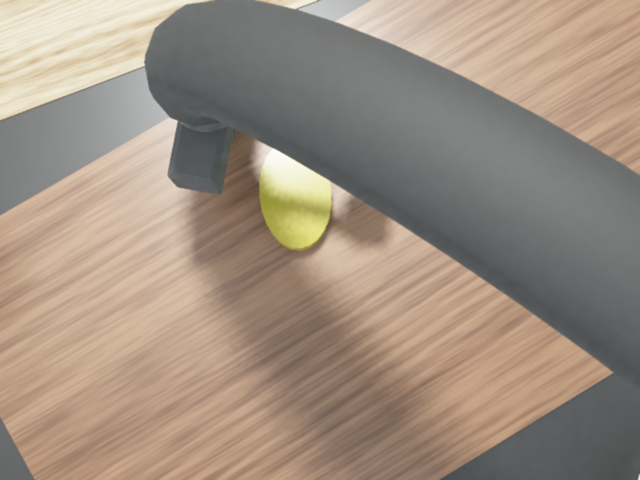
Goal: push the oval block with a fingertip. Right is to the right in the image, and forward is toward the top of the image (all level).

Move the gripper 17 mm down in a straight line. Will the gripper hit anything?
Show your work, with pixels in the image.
Path of the gripper's tip: (224, 133) to (227, 138)
Height above the table: 6 mm to -10 mm
After 7 mm, a finger hits the table at (235, 142).
Answer: Yes
